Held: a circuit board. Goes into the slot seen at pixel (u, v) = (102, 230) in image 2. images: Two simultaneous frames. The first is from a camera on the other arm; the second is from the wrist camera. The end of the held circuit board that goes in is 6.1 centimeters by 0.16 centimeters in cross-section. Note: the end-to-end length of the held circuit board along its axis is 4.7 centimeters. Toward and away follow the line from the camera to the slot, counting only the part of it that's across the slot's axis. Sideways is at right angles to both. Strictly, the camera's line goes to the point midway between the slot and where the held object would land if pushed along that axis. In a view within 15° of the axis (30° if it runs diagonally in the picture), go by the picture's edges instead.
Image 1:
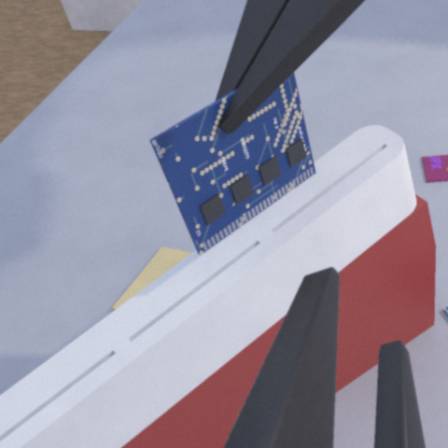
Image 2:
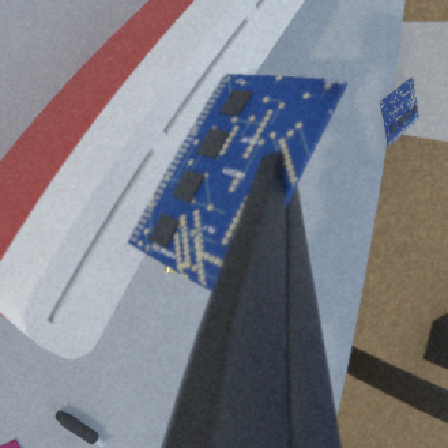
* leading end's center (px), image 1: [260, 211]
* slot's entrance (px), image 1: [330, 186]
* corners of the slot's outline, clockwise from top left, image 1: [271, 229], [383, 144], [387, 146], [274, 231]
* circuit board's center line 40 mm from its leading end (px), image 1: [230, 116]
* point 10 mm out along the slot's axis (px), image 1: [324, 168]
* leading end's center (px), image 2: [177, 154]
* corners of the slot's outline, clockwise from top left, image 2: [151, 148], [155, 152], [53, 322], [47, 319]
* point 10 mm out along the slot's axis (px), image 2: [119, 235]
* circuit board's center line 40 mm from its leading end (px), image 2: [272, 179]
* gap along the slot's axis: 9 mm
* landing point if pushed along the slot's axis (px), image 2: [159, 154]
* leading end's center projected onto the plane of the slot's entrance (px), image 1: [268, 227]

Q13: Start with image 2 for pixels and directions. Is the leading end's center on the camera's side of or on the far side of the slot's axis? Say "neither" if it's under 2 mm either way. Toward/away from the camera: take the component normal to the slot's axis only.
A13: far side

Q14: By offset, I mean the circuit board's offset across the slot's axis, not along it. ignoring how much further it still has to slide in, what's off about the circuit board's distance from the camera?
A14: it's too far

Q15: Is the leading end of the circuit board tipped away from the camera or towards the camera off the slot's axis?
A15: away

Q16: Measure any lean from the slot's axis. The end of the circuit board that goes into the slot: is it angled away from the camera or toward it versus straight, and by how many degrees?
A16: Away from the camera, 2.4°

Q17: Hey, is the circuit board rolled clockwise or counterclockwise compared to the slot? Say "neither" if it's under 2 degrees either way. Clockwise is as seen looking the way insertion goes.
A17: counterclockwise

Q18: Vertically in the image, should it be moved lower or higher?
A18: Lower

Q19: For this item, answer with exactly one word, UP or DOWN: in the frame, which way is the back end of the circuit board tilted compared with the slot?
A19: DOWN

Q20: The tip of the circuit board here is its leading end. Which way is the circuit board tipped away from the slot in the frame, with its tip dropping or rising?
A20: rising

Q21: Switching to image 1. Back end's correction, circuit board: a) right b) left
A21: b
